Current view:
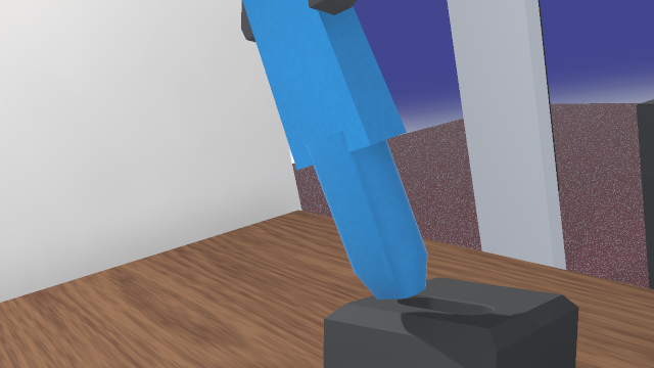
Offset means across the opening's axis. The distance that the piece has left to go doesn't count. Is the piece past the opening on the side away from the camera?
No

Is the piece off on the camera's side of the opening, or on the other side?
the camera's side

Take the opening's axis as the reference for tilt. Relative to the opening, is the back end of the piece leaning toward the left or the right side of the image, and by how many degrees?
Toward the left side, 21 degrees

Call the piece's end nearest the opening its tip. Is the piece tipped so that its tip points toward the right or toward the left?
Its tip points toward the right.

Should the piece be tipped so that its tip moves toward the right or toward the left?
Its tip should move toward the left.

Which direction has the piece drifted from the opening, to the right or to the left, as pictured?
It has drifted to the left.

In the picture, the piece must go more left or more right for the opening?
More right

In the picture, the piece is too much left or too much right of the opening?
Too much left

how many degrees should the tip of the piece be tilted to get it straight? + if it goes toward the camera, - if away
+2°

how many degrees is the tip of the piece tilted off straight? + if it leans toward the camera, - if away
-2°

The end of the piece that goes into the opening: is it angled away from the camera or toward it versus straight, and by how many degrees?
Away from the camera, 2°
